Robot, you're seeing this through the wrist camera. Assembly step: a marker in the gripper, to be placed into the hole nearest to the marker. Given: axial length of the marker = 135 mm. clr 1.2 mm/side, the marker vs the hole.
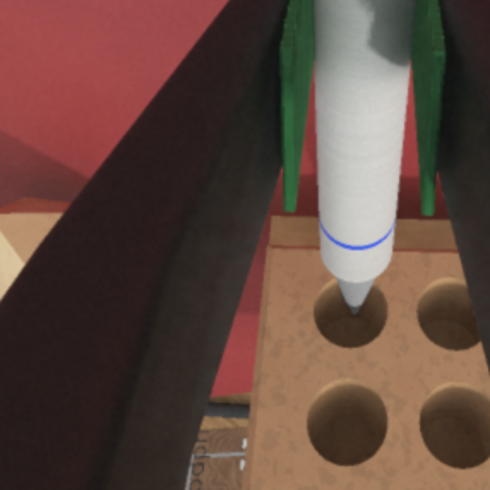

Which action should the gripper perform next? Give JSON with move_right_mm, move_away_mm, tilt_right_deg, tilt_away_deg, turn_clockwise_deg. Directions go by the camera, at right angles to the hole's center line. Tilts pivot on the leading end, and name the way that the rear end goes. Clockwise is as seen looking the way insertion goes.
{"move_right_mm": -0.8, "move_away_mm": 0.7, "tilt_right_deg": 0, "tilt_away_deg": 0, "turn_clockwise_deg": 0}

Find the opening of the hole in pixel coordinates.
(350, 310)

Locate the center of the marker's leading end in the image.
(354, 311)

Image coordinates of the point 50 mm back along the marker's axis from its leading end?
(358, 192)

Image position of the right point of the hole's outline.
(388, 310)

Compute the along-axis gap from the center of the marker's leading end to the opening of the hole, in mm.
1.4 mm

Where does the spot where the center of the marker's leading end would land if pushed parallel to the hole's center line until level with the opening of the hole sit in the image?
(354, 313)

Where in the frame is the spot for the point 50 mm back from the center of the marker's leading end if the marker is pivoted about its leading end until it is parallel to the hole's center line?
(357, 191)
